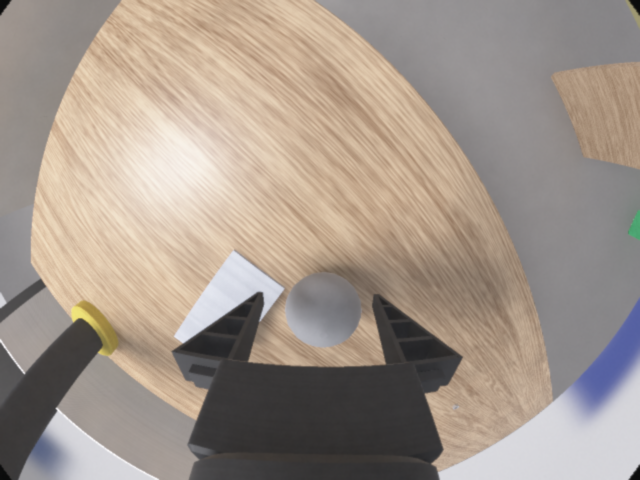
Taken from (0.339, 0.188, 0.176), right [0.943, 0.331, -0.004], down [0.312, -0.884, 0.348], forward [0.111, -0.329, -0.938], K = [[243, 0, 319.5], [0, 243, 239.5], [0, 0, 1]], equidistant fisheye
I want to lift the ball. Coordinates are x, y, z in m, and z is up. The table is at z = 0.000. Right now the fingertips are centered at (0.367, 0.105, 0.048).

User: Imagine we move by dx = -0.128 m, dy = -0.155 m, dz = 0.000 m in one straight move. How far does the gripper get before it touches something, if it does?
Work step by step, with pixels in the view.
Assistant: Path of the gripper's tip: (318, 300) to (154, 369)
Height above the table: 0.048 m to 0.048 m
After 0.016 m, a finger hits the ball at (350, 316).
Answer: About 0.016 m
